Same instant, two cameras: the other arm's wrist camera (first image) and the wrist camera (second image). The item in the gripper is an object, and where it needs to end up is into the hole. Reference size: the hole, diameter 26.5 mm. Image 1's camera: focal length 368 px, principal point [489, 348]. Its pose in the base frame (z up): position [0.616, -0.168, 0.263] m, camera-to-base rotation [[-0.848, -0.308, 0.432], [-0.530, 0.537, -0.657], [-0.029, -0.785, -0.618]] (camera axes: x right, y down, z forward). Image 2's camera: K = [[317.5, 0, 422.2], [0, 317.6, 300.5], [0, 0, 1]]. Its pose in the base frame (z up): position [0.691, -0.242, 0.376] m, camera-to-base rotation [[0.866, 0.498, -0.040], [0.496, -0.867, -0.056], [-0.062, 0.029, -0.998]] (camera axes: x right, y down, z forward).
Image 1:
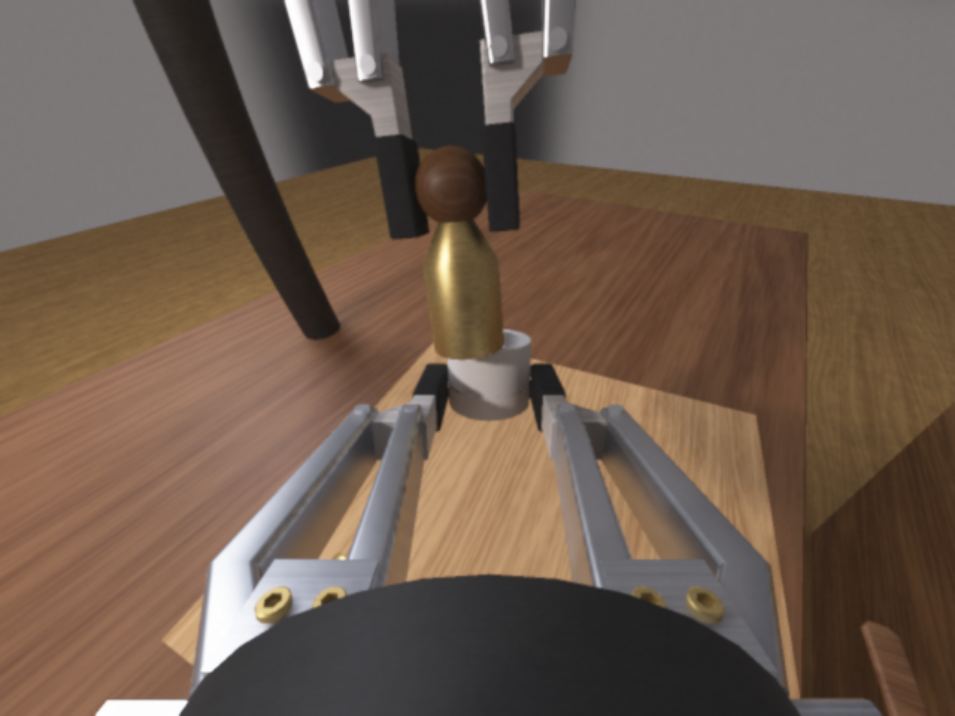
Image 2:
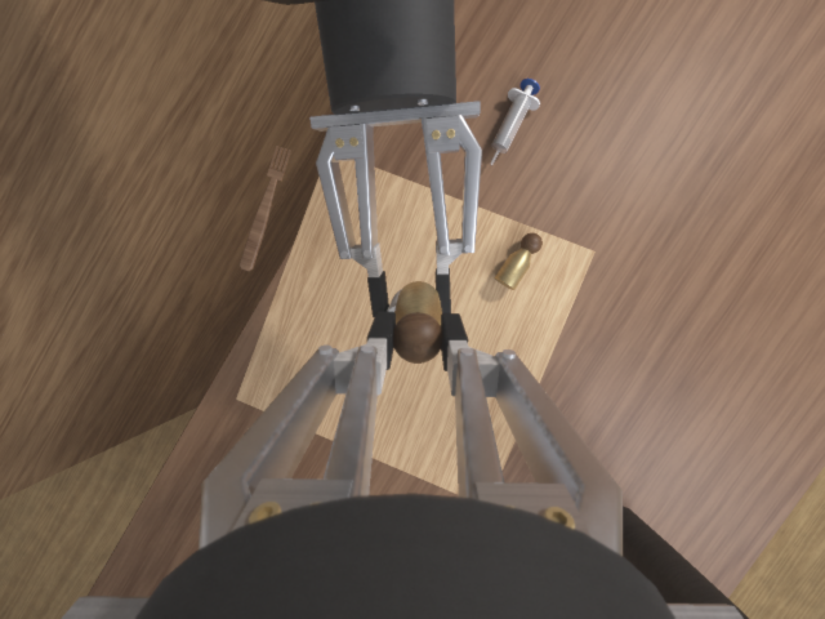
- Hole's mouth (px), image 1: [489, 338]
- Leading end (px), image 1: [469, 346]
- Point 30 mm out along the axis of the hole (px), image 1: [489, 266]
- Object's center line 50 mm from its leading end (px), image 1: [454, 202]
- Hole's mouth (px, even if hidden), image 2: [410, 327]
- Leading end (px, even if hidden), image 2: [418, 301]
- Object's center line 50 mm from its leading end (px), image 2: [417, 333]
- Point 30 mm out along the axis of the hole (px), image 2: [404, 351]
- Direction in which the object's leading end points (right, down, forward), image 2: [0.00, -0.31, 0.95]
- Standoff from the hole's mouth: 2 mm
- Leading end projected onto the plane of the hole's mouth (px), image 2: [418, 299]
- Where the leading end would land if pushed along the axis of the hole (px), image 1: [469, 352]
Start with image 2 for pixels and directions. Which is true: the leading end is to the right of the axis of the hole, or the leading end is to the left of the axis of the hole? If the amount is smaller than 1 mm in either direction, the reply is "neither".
Right
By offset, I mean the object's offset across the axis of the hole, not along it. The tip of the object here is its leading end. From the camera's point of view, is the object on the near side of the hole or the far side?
The near side.
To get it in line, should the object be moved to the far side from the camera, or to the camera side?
To the far side from the camera, 20 mm.
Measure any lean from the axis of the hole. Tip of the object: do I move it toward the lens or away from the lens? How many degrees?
Toward the lens, 6°
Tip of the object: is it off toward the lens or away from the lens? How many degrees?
Away from the lens, 6°
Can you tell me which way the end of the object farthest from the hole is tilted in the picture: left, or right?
Right
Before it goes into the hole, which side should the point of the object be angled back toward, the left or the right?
It should be angled back toward the right.
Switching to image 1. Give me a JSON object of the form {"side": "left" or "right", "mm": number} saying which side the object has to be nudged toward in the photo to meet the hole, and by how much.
{"side": "right", "mm": 8}
